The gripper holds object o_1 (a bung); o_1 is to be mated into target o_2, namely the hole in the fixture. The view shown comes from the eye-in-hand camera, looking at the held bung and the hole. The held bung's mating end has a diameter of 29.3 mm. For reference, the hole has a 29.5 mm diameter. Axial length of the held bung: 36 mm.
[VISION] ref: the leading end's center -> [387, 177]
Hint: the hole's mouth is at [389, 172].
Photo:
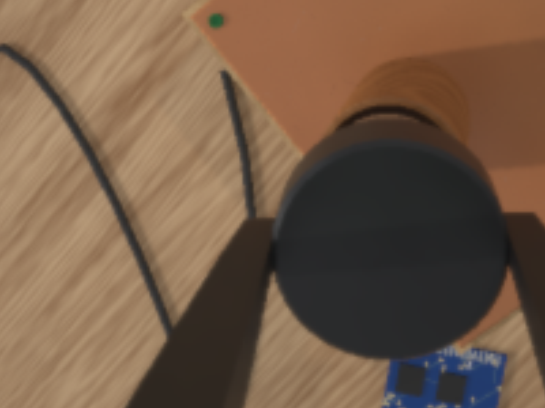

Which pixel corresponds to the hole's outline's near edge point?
[412, 108]

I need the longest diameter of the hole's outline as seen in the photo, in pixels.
139

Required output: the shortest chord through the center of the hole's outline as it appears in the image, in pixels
132

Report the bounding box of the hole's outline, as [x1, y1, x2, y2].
[321, 104, 459, 238]

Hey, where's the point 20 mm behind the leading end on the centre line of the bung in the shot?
[389, 216]

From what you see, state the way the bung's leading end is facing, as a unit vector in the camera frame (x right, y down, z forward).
[0.00, -0.20, 0.98]

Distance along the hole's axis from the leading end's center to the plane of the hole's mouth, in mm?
4 mm

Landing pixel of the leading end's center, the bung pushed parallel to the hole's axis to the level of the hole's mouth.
[389, 171]

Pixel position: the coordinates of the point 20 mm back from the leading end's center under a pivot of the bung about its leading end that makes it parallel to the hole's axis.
[376, 208]

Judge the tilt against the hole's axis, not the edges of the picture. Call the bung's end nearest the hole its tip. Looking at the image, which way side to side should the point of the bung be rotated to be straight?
Right

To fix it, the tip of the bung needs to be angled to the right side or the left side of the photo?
It needs to be angled to the right side.

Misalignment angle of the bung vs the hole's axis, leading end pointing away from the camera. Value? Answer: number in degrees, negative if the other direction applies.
-2
